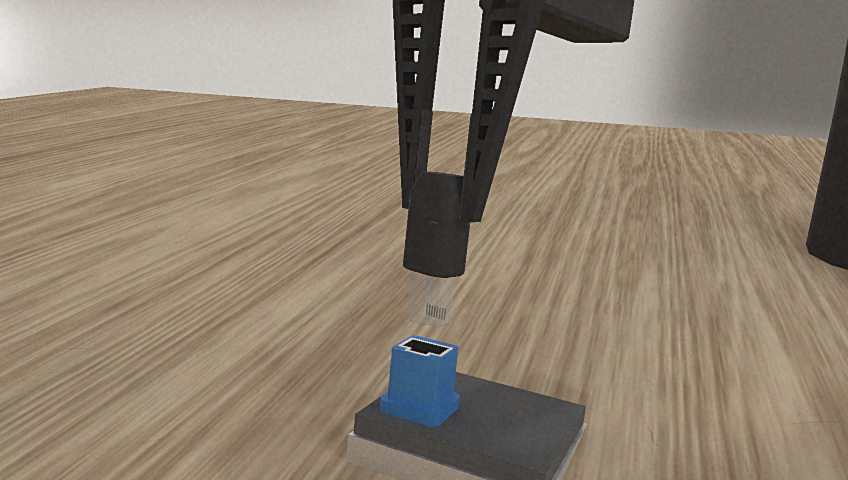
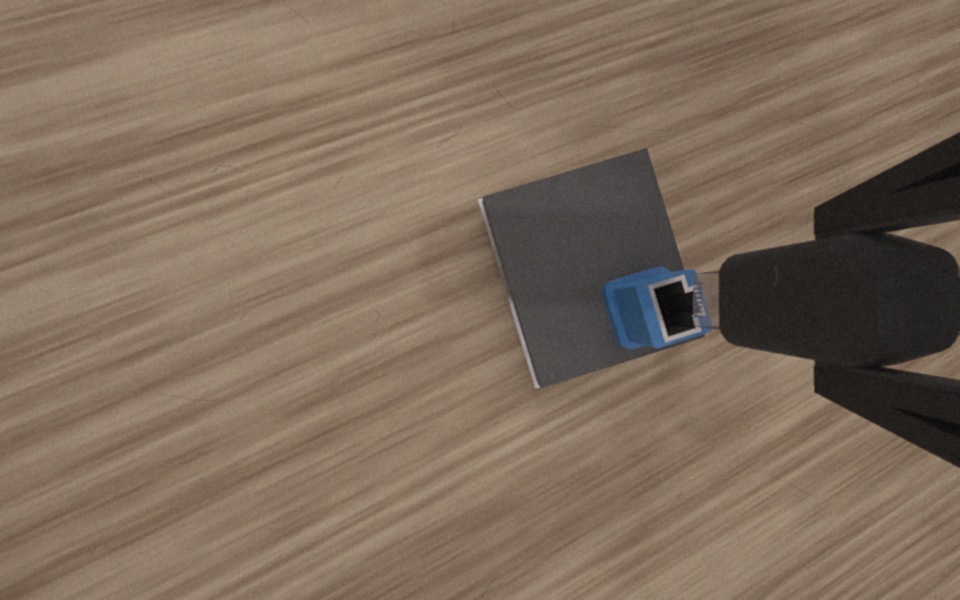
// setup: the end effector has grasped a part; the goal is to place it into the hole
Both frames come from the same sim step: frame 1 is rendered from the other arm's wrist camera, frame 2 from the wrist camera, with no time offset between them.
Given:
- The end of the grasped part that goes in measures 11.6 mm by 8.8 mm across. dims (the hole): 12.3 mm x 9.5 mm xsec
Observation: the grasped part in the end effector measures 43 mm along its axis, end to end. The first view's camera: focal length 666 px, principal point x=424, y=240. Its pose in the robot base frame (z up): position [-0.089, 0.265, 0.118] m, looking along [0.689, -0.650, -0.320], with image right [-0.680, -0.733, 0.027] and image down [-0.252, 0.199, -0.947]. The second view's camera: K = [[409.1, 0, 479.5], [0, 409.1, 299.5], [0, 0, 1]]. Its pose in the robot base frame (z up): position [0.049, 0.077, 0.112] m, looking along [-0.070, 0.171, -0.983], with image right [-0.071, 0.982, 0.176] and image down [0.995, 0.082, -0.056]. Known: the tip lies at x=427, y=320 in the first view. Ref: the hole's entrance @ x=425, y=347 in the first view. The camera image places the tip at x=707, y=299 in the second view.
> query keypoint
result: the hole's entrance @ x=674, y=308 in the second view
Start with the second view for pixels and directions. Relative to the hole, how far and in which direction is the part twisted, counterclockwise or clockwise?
It's twisted 16° clockwise.
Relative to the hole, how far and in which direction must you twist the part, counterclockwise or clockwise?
Twist it 16° counterclockwise.
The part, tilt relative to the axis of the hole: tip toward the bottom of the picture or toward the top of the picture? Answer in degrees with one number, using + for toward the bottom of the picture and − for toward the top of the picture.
-1
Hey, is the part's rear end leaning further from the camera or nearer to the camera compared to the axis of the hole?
nearer
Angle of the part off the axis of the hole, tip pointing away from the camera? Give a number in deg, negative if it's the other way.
2
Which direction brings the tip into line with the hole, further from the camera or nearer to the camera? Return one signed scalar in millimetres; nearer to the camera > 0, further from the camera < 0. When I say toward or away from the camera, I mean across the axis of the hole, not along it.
2.6
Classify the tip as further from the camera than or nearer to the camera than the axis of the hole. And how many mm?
further, 2.6 mm
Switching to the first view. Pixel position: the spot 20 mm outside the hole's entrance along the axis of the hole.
x=432, y=282
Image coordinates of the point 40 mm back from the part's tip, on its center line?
x=442, y=185
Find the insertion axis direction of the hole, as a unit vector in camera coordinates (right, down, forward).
[-0.09, 0.98, 0.18]
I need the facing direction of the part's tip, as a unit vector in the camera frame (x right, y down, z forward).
[-0.10, 0.98, 0.15]
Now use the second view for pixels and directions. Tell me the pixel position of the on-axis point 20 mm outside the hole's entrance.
x=726, y=309
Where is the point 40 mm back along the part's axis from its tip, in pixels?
x=889, y=299
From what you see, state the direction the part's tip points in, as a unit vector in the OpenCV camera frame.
[0.00, 0.00, 1.00]
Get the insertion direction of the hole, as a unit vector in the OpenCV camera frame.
[-0.03, 0.01, 1.00]
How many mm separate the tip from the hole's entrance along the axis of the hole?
9.3 mm
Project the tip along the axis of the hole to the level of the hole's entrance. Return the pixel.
x=685, y=300
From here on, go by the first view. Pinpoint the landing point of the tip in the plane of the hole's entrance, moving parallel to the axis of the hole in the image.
x=424, y=350
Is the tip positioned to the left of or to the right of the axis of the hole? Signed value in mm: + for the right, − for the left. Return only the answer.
-0.2
